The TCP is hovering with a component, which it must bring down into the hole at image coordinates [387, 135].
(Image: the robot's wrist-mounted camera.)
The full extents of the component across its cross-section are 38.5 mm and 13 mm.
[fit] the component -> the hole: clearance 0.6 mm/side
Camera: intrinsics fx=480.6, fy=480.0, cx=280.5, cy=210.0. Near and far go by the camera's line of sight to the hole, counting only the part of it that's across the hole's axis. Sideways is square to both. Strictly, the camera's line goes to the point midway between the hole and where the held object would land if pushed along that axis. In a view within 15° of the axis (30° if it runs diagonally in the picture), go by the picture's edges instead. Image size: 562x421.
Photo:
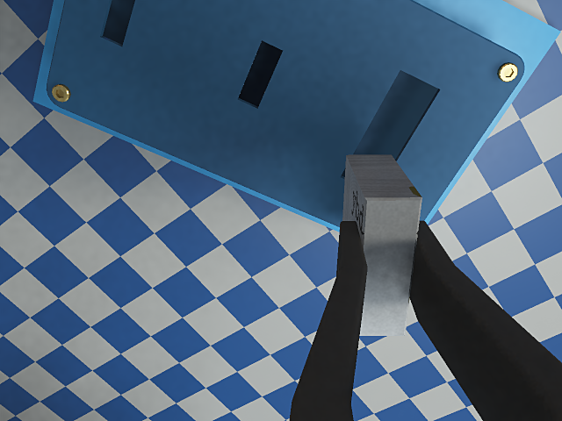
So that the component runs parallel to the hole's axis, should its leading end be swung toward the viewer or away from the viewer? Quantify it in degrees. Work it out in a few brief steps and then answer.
Leading end at (363, 215)
30 mm back along its center line: (383, 264)
If it were straight, that would be at (375, 271)
The difference has a component of 3.9 px toward the viewer
At about 3.36 px/mm, that's 3.9 / 3.36 = 1.2 mm
Its tail end leans asin(1.2 / 30) = 2° that way, so its leading end points away from the viewer
So: 2° toward
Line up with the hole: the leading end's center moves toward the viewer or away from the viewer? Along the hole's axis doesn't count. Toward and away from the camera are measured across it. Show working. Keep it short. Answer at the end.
Leading end at (363, 215), hole at (387, 135)
Gap along the axis ≈ 21.6 mm
Pushed straight in, it lands at (357, 185)
Its miss has a component of 38.8 px away from the viewer
Scale that way ≈ 2.75 px/mm
Offset = 38.8 / 2.75 = 14.1 mm
So: Toward
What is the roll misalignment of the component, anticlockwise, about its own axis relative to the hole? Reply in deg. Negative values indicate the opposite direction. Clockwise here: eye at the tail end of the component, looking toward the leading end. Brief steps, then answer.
Across its leading end, its midline runs from (344, 215) to (383, 215)
Matched to the hole, that would run from (346, 207) to (381, 222)
So it's rolled about 24° anticlockwise
So: 24
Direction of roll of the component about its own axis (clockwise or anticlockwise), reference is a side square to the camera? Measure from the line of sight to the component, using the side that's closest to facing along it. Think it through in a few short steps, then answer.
Across its leading end, its midline runs from (344, 215) to (383, 215)
Square to the camera, that would run from (345, 222) to (382, 208)
So it's rolled about 23° clockwise
So: Clockwise
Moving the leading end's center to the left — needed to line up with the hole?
No
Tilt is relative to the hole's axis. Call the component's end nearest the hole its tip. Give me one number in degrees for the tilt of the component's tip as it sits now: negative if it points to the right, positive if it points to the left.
+4°
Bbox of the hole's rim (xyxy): [340, 69, 440, 193]
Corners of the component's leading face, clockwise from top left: (347, 156), (389, 156), (378, 268), (341, 268)
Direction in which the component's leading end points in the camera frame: [0.00, -0.40, 0.92]
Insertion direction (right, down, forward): [0.06, -0.46, 0.89]
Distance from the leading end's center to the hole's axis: 20.1 mm
